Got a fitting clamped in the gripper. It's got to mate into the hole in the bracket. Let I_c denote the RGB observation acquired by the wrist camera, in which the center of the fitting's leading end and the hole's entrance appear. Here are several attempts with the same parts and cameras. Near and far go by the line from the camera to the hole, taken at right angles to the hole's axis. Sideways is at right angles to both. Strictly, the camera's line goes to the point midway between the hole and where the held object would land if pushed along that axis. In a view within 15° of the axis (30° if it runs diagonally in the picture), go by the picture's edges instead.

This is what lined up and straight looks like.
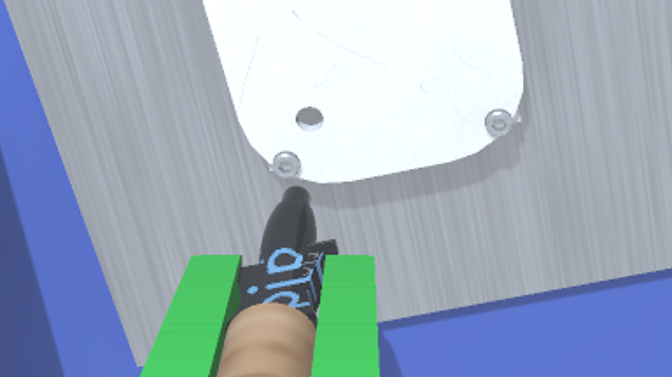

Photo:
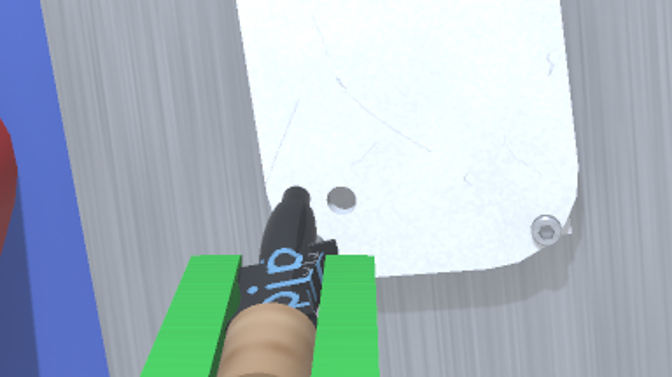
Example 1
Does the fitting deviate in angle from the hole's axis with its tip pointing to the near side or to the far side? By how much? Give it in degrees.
6 degrees to the near side

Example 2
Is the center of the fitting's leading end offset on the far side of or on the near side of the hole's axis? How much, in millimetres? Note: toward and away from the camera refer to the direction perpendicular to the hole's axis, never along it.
1.4 mm to the near side

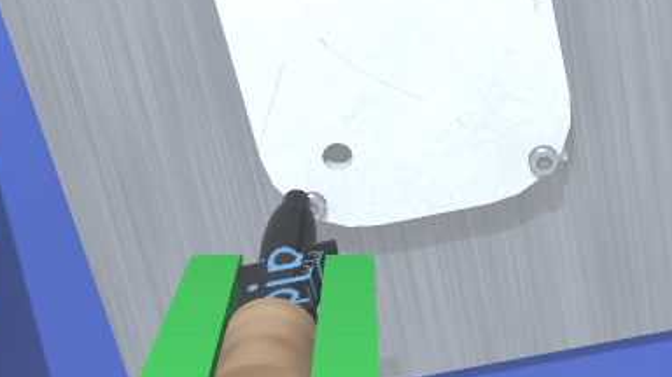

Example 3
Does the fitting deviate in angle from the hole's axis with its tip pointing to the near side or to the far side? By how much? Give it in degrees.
0 degrees

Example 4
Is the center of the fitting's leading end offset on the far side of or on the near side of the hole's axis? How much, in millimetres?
3.1 mm to the far side

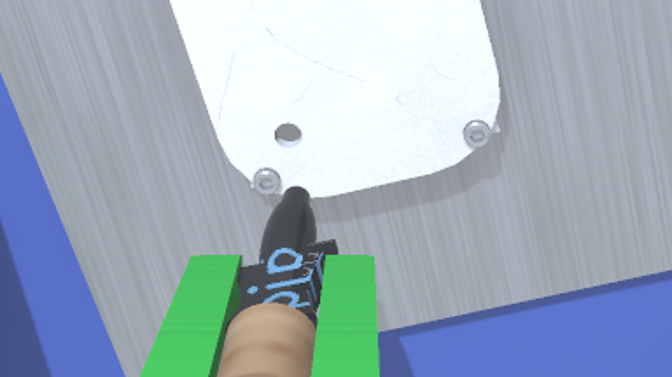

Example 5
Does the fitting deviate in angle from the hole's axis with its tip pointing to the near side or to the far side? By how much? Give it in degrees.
0 degrees

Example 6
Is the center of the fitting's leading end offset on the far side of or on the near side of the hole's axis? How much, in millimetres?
3.3 mm to the near side

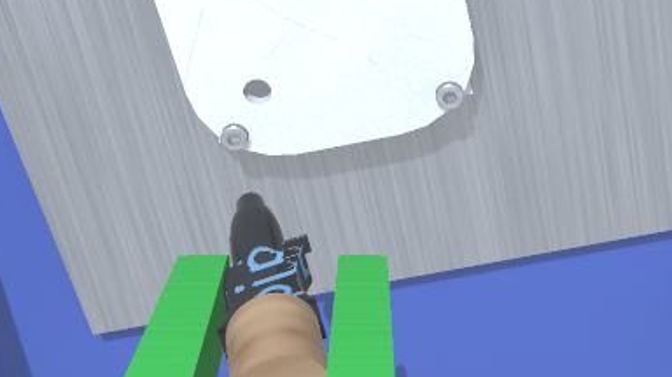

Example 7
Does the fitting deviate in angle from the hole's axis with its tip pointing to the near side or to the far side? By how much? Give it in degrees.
9 degrees to the far side

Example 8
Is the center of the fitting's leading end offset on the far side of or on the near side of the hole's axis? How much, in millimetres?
4.5 mm to the far side

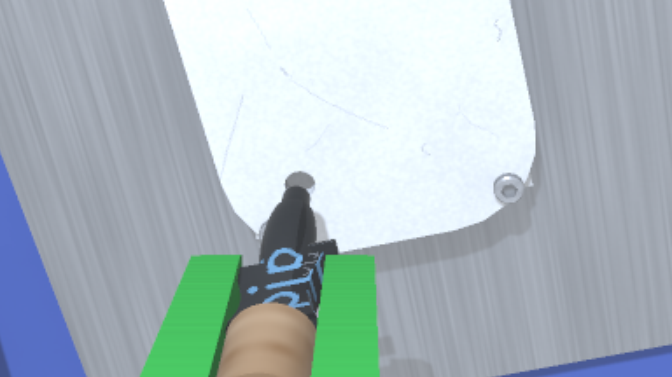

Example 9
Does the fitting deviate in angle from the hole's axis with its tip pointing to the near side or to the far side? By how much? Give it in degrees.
0 degrees

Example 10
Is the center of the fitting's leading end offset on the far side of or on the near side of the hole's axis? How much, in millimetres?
1.4 mm to the near side

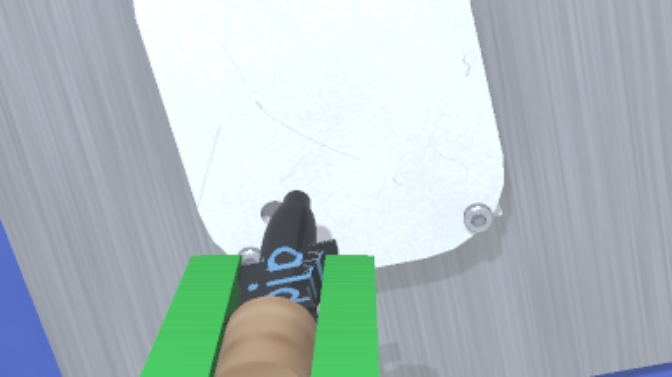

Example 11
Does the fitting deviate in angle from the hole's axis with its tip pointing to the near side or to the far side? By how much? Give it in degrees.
3 degrees to the far side

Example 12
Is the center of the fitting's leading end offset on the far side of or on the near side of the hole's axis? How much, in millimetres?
7.8 mm to the near side

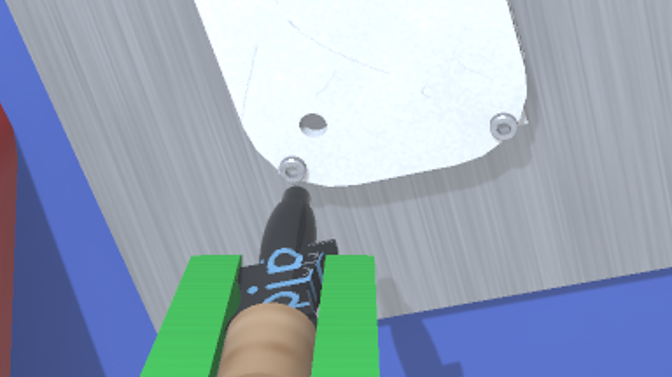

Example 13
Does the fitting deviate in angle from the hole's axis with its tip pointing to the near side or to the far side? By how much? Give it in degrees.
5 degrees to the far side

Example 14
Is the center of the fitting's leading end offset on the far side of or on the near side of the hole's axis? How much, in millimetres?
2.4 mm to the near side
